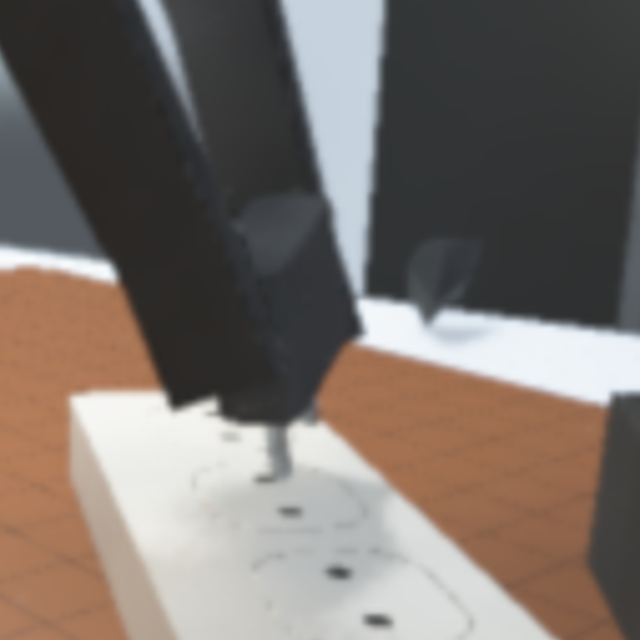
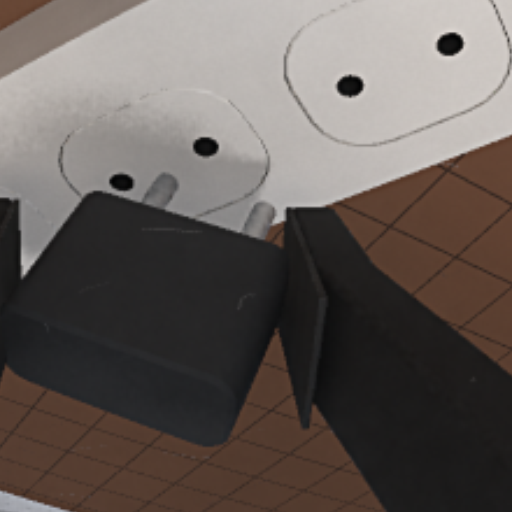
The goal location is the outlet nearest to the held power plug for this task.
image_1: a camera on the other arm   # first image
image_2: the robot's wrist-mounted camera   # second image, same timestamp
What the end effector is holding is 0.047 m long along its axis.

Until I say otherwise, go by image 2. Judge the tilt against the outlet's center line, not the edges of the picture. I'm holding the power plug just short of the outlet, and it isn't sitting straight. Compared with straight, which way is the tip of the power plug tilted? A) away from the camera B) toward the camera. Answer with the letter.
A
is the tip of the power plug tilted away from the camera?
yes
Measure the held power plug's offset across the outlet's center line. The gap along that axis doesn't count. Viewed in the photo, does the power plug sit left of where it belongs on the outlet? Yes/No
No
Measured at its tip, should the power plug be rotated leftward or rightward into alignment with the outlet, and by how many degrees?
Leftward, 18°
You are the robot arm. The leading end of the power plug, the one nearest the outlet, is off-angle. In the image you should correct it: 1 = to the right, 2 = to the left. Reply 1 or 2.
2
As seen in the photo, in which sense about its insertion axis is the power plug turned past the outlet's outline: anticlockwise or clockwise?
clockwise
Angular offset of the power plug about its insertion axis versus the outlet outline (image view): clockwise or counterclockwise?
clockwise
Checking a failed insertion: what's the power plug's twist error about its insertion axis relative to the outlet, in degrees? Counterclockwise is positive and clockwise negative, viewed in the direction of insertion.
-34°
